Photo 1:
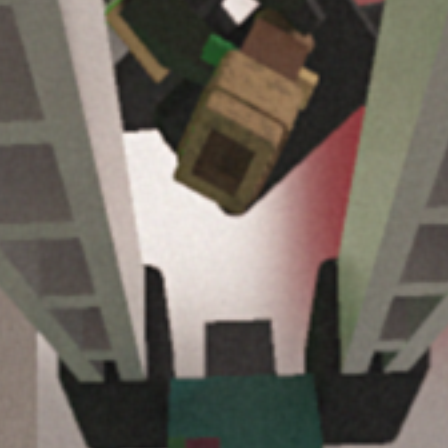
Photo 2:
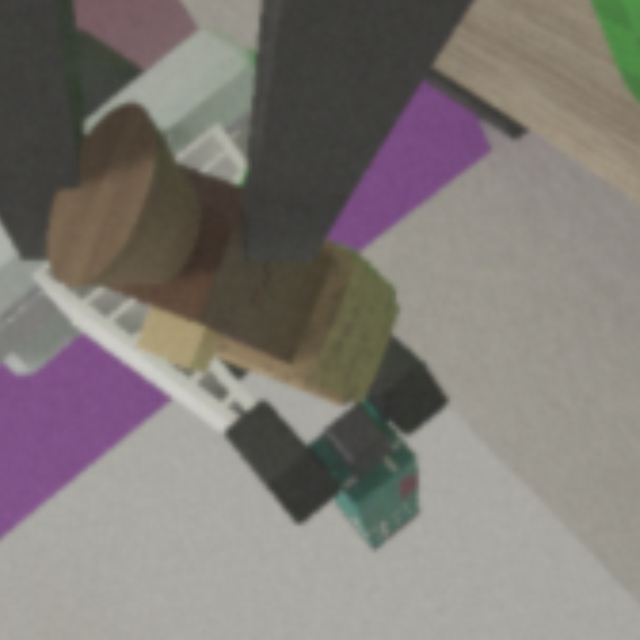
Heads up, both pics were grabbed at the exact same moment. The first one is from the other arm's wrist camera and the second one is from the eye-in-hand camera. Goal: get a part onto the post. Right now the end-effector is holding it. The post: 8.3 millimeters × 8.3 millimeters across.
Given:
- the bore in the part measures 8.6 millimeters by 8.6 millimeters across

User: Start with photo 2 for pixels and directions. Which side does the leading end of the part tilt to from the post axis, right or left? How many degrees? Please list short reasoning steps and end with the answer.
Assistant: Leading end at (333, 335)
50 mm back along its center line: (227, 269)
If it were straight, that would be at (298, 212)
The difference has a component of 73.1 px left
At about 10.51 px/mm, that's 73.1 / 10.51 = 7.0 mm
Its tail end leans asin(7.0 / 50) = 8° that way, so its leading end points right
=> 8 degrees right
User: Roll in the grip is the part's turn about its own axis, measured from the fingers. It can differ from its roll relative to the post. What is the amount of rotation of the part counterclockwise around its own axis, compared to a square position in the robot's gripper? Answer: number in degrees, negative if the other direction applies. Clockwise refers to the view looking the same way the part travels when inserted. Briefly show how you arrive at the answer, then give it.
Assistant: Across its leading end, its midline runs from (313, 385) to (353, 285)
Square in the fingers, that would run from (334, 389) to (333, 281)
So it's rolled about 23° clockwise
=> -23
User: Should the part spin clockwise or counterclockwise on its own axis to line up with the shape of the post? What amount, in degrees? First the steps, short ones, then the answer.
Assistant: Across its leading end, its midline runs from (313, 385) to (353, 285)
Matched to the post, that would run from (293, 370) to (374, 299)
So it's rolled about 27° counterclockwise
=> 27 degrees clockwise
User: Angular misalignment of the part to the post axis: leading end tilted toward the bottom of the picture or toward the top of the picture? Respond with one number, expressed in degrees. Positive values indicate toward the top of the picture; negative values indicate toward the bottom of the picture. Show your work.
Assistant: Leading end at (333, 335)
50 mm back along its center line: (227, 269)
If it were straight, that would be at (298, 212)
The difference has a component of 51.7 px toward the bottom of the picture
At about 10.02 px/mm, that's 51.7 / 10.02 = 5.2 mm
Its tail end leans asin(5.2 / 50) = 6° that way, so its leading end points toward the top of the picture
=> 6
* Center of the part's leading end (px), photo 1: (222, 163)
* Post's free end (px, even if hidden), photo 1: (237, 348)
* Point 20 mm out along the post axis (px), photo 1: (234, 281)
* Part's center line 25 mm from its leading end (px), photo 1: (244, 116)
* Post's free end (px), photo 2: (355, 431)
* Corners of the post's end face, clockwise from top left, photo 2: (328, 429), (358, 404), (383, 434), (353, 458)
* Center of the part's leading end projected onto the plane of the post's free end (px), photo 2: (359, 426)
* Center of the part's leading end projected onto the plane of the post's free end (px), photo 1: (229, 346)
